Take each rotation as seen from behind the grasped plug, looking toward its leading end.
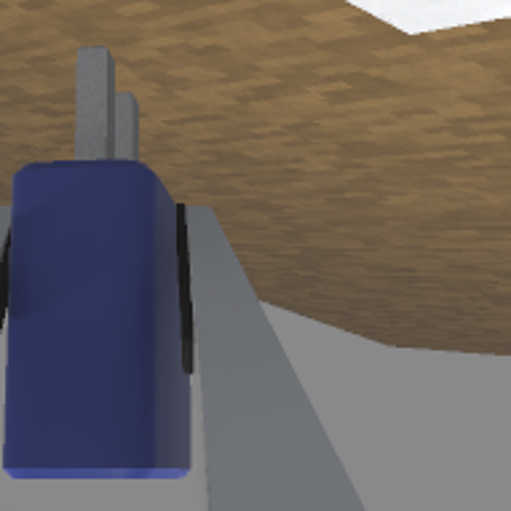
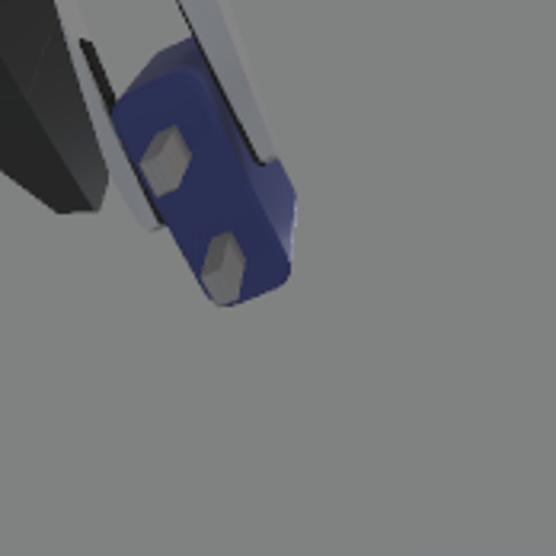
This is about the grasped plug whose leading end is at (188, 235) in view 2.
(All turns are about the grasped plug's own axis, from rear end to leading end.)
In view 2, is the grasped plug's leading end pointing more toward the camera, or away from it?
Toward
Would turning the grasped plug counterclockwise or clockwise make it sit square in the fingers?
Clockwise
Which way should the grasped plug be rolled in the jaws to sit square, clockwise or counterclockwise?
Clockwise
